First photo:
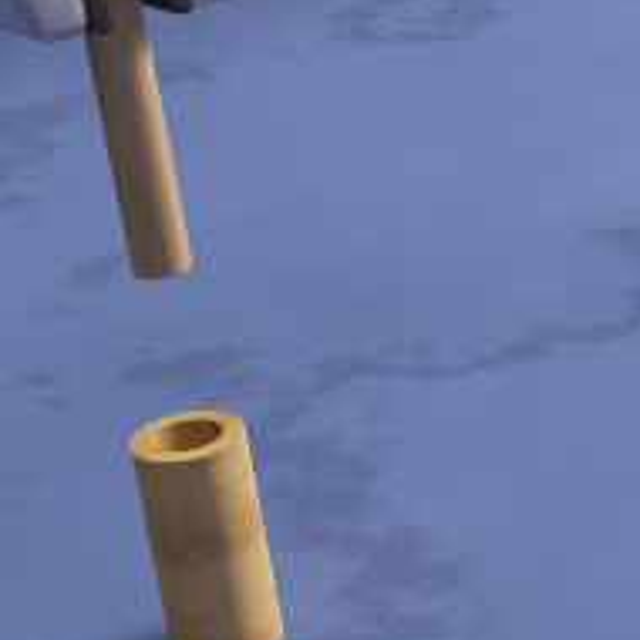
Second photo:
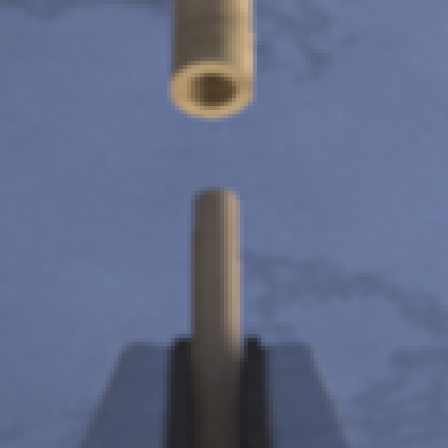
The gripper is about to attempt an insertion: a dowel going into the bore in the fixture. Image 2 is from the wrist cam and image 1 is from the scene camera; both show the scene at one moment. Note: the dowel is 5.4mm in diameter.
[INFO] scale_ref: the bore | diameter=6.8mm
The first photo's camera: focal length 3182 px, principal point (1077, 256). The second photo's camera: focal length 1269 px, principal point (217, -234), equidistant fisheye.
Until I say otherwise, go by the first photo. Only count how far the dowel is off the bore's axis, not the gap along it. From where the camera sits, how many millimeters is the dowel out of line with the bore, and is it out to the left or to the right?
1 mm, to the right
